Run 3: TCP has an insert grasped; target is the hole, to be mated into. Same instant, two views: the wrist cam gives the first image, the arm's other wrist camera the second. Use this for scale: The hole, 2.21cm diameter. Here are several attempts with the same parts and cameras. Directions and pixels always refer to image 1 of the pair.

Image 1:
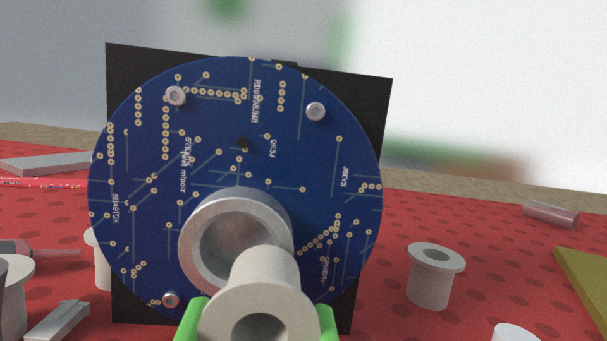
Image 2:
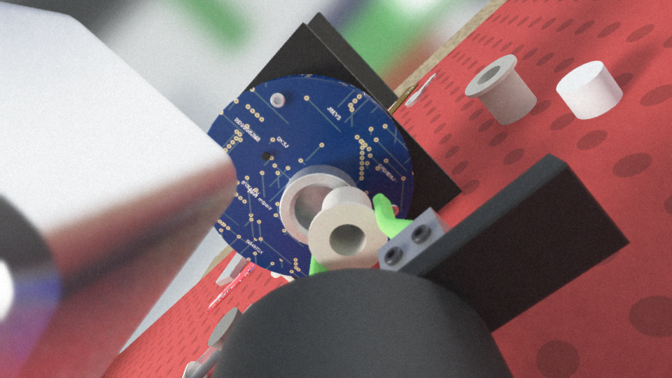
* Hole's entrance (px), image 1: [236, 252]

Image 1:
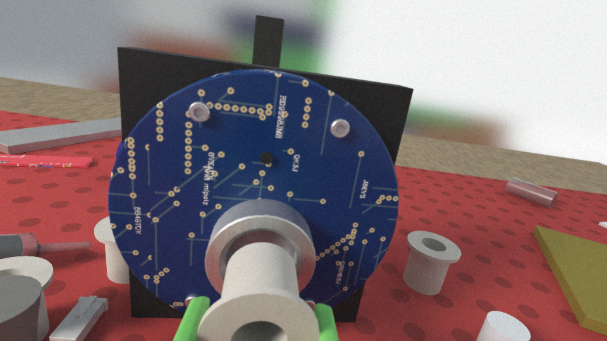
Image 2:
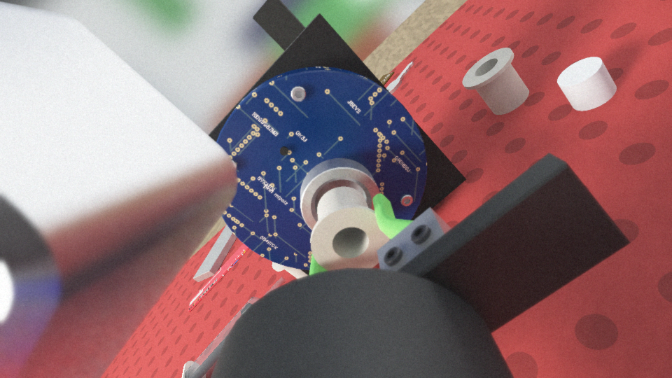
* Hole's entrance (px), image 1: [261, 264]

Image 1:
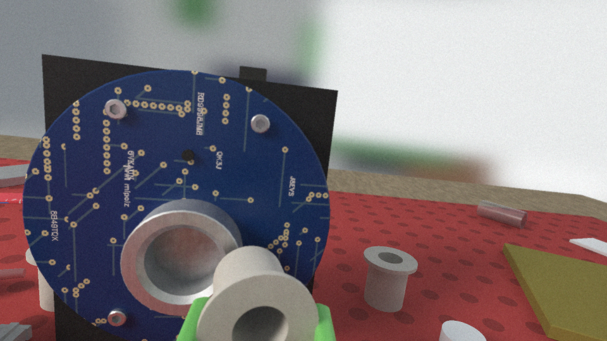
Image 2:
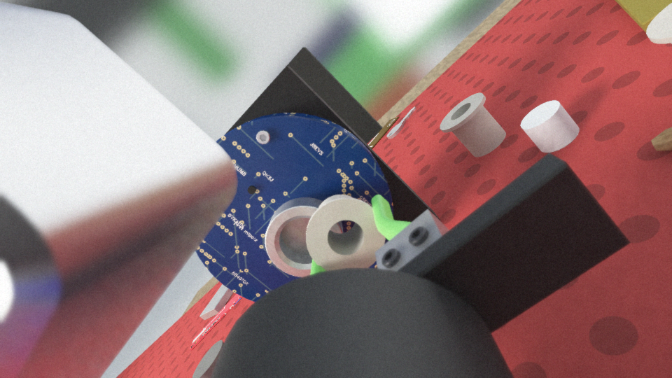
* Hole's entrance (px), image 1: [182, 265]

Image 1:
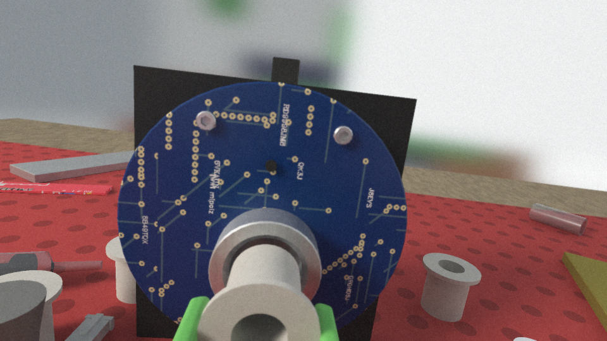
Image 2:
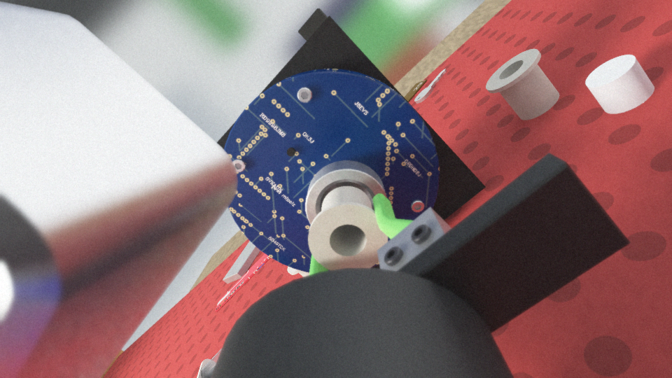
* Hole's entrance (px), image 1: [265, 274]

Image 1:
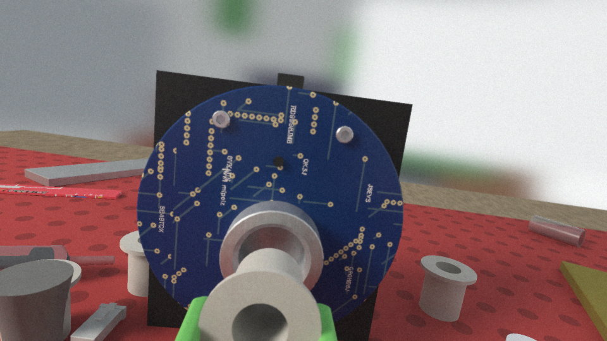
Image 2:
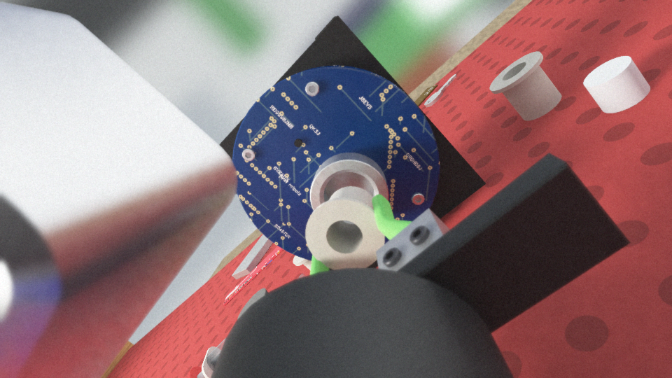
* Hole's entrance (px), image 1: [271, 260]
